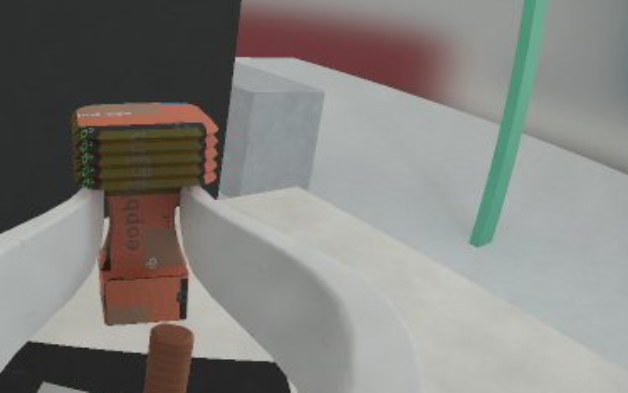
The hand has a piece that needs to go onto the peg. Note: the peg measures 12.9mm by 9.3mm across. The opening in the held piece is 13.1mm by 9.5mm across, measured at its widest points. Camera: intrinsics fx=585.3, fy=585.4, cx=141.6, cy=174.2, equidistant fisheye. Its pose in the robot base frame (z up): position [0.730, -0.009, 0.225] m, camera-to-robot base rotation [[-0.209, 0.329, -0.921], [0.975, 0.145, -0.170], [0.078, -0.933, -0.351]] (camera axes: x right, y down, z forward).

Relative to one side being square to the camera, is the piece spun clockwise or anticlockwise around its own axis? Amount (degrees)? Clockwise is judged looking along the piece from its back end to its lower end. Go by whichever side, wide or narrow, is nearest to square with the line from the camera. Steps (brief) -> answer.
Across its lower end, its midline runs from [102, 308] to [181, 302]
Square to the camera, that would run from [102, 305] to [181, 305]
So it's rolled about 8° anticlockwise
Answer: 8° anticlockwise

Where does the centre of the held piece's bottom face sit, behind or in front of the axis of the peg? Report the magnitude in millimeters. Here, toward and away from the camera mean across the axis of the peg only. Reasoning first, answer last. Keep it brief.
Lower end at [142, 305], peg at [172, 331]
Gap along the axis ≈ 11.7 mm
Pushed straight on, it lands at [138, 339]
Its miss has a component of 12.0 px toward the viewer
Scale that way ≈ 2.05 px/mm
Offset = 12.0 / 2.05 = 5.9 mm
Answer: 5.9 mm in front

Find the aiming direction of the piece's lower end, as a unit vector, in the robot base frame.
[0.01, 0.08, -1.00]

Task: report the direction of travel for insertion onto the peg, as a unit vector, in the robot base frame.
[0.00, 0.00, -1.00]

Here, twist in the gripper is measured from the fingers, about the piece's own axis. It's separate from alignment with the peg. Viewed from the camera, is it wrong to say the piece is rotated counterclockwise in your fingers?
No

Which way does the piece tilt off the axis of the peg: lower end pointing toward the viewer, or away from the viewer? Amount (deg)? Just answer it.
1° toward

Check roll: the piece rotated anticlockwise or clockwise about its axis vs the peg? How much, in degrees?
20° anticlockwise

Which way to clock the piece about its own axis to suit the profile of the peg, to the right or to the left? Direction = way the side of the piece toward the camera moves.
left

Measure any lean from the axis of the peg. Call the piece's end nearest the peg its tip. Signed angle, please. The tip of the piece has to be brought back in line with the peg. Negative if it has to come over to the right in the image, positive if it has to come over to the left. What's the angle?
5°

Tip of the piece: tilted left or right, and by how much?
Right by 5°

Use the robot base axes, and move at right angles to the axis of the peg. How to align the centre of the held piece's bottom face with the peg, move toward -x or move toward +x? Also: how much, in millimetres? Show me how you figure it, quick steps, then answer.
Move to the right ≈ 9.3 mm, along [-0.12, 0.99, 0.00]
Move away from the viewer ≈ 5.9 mm, along [-0.99, -0.12, 0.00]
x: 9.3 × -0.12 + 5.9 × -0.99 = -7.0 mm
Answer: 7.0 mm -x

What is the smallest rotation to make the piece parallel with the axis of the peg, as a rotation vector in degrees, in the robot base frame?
[-5, 0, 0]

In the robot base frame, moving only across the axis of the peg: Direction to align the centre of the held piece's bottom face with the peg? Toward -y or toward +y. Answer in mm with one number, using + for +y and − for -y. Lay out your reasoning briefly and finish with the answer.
Move to the right ≈ 9.3 mm, along [-0.12, 0.99, 0.00]
Move away from the viewer ≈ 5.9 mm, along [-0.99, -0.12, 0.00]
y: 9.3 × 0.99 + 5.9 × -0.12 = 8.5 mm
Answer: 8.5

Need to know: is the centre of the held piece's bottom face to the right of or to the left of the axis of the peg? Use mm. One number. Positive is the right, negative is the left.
-9.3

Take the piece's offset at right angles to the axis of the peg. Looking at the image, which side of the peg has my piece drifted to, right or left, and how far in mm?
Left, 9.3 mm
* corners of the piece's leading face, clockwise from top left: [99, 291], [175, 286], [188, 320], [104, 326]
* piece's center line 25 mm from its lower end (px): [142, 221]
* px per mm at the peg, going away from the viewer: 2.0
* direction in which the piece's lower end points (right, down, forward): [0.00, 0.94, 0.33]
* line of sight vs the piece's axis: 58°
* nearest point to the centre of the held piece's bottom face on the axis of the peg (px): [177, 297]
